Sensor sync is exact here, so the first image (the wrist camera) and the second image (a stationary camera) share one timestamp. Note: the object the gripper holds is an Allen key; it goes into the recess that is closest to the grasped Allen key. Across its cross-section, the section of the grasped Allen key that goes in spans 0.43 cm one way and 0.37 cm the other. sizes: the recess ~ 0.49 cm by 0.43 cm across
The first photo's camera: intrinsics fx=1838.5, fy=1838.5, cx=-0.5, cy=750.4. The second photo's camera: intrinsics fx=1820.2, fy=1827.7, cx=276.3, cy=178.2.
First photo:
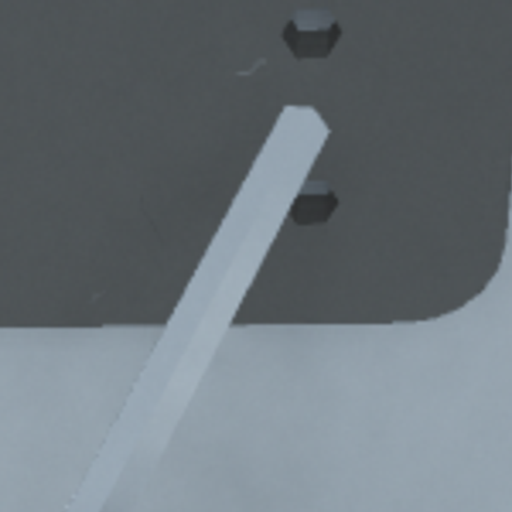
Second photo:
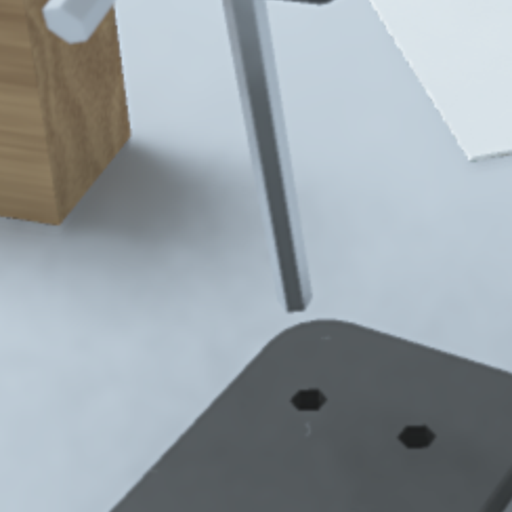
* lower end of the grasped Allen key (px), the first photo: (302, 126)
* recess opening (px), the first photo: (311, 33)
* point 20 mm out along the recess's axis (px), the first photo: (300, 169)
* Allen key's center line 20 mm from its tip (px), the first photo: (206, 307)
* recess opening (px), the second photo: (308, 400)
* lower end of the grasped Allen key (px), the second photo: (295, 300)
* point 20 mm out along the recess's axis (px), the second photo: (298, 271)
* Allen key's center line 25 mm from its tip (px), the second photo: (273, 172)
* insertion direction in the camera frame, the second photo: [0.07, 0.84, 0.54]
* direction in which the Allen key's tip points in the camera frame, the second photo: [0.11, 0.62, 0.78]
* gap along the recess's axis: 15.4 mm
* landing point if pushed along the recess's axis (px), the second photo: (303, 398)
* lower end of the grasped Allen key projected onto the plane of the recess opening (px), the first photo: (311, 24)
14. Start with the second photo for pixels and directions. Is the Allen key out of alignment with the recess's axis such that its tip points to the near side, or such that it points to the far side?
far side
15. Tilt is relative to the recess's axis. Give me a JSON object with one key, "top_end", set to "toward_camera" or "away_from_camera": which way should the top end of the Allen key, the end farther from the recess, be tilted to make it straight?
{"top_end": "away_from_camera"}
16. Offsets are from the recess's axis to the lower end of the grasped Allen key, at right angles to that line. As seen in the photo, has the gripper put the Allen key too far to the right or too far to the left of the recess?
It has put it too far to the left.
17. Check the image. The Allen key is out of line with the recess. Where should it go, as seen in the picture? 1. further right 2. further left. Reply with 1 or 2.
1
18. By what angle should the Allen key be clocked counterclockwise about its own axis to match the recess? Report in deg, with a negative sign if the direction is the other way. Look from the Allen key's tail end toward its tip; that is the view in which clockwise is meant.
-3
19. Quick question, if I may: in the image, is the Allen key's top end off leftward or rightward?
It is off 3° leftward.
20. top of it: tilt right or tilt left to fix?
right
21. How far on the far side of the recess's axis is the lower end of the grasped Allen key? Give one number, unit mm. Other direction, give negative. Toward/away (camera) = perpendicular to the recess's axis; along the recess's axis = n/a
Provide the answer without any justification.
0.4
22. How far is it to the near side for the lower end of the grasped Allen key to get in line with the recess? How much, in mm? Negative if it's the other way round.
0.4
